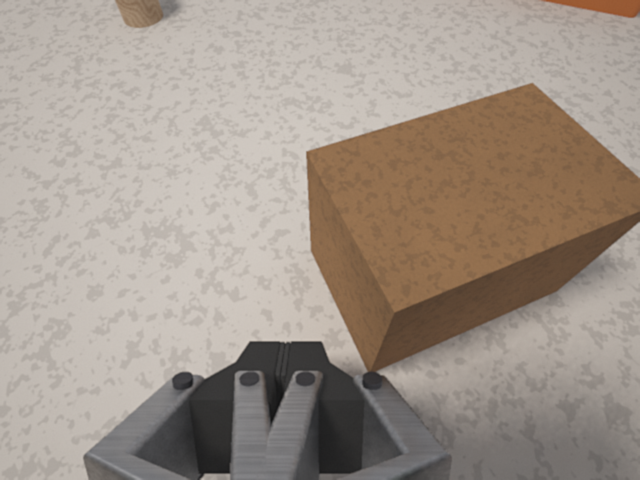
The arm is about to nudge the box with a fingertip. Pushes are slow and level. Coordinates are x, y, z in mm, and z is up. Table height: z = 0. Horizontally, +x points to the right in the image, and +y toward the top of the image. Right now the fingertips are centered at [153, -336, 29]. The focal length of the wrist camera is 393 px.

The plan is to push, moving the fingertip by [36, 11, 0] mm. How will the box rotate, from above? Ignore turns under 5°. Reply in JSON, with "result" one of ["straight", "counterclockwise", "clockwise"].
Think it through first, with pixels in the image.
The push goes from [286, 373] to [410, 337].
In the image, it goes mostly right.
The center of mass is at [449, 231].
The push's line passes below the center of mass.
Pushing right, below the center of mass, turns it counterclockwise.
Answer: {"result": "counterclockwise"}

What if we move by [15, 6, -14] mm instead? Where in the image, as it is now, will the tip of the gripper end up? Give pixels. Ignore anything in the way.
[338, 364]

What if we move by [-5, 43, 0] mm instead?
[278, 244]
